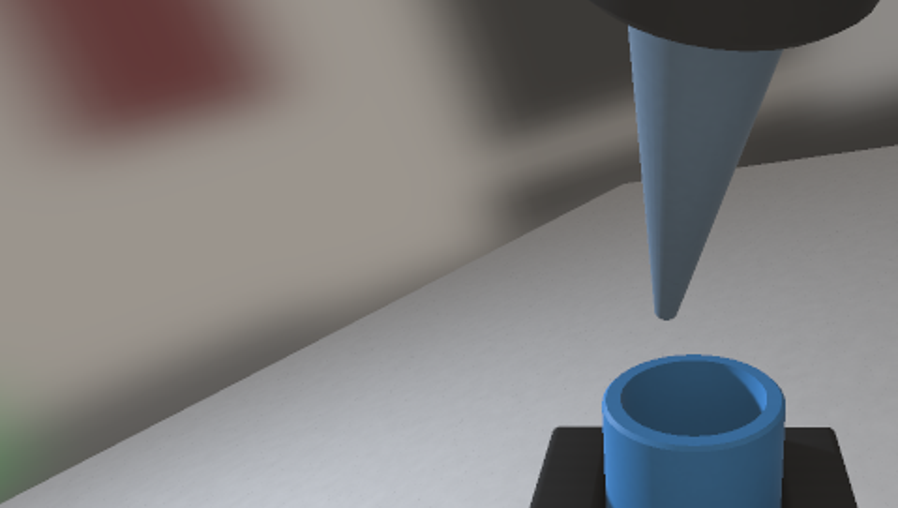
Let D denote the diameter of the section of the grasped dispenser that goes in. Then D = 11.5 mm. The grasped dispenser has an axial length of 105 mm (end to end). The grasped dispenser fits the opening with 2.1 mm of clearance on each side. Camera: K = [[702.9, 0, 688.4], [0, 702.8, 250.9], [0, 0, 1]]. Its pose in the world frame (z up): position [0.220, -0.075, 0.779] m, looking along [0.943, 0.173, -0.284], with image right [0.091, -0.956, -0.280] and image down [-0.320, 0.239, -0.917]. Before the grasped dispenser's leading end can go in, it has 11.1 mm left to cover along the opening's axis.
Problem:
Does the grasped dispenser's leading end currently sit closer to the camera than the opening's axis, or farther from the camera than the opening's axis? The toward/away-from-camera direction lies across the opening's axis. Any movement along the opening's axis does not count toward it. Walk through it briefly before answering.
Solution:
Leading end at (666, 310), opening at (693, 394)
Gap along the axis ≈ 11.1 mm
Pushed straight in, it lands at (667, 409)
Its miss has a component of 14.9 px closer to the camera
Scale that way ≈ 4.98 px/mm
Offset = 14.9 / 4.98 = 3.0 mm
Final answer: closer
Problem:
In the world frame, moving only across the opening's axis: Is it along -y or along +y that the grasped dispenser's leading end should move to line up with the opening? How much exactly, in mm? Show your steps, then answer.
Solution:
Move right ≈ 2.8 mm, along [0.10, -0.95, -0.28]
Move farther from the camera ≈ 3.0 mm, along [0.99, 0.10, 0.03]
y: 2.8 × -0.95 + 3.0 × 0.1 = -2.4 mm
Final answer: 2.4 mm -y
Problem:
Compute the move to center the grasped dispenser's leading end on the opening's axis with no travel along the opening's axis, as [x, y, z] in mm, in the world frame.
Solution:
[3.3, -2.4, -0.7]
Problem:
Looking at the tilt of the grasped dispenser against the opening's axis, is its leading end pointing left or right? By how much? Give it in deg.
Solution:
6 deg left
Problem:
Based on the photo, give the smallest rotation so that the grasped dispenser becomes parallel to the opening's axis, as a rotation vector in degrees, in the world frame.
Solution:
[-9, 28, 8]
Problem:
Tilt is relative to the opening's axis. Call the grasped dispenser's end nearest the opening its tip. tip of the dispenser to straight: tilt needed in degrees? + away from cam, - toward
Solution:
-30°
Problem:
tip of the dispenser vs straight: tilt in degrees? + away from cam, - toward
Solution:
+30°
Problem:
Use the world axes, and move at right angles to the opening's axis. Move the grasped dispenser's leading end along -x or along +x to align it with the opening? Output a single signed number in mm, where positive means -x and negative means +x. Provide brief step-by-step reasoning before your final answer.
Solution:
Move right ≈ 2.8 mm, along [0.10, -0.95, -0.28]
Move farther from the camera ≈ 3.0 mm, along [0.99, 0.10, 0.03]
x: 2.8 × 0.1 + 3.0 × 0.99 = 3.2 mm
Final answer: -3.2
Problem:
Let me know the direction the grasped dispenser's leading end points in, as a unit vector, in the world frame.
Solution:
[0.48, 0.39, -0.78]
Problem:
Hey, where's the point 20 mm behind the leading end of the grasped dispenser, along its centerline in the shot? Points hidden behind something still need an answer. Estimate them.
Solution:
(688, 155)
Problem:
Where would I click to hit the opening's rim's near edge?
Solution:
(695, 436)
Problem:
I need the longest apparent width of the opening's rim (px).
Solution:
147
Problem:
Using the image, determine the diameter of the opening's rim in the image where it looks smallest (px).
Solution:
75
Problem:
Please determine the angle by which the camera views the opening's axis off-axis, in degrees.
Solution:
60
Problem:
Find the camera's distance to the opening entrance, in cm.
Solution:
7.7 cm
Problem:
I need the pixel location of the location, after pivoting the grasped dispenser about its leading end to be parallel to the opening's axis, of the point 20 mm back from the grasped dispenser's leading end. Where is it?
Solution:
(663, 104)
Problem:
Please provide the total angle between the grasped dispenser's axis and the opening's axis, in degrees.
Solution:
30
